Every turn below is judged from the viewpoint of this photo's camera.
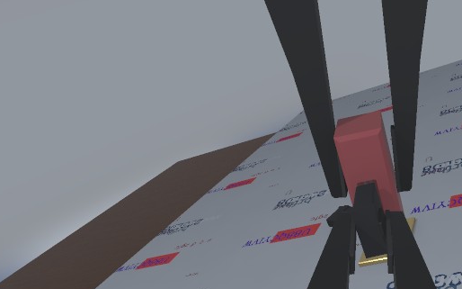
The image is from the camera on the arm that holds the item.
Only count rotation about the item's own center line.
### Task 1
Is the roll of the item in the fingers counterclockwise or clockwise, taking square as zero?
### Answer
counterclockwise
